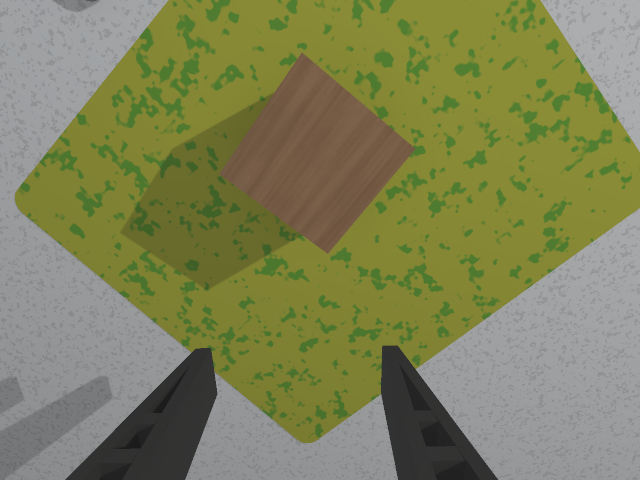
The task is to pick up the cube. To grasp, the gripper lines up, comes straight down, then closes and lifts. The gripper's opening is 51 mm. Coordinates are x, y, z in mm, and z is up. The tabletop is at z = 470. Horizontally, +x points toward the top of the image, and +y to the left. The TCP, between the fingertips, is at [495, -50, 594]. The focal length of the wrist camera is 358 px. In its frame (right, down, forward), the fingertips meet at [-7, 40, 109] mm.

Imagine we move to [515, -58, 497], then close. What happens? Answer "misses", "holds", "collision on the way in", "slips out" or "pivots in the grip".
slips out

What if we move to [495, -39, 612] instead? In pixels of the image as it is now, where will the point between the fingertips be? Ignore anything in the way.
[249, 416]

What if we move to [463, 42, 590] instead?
[34, 436]
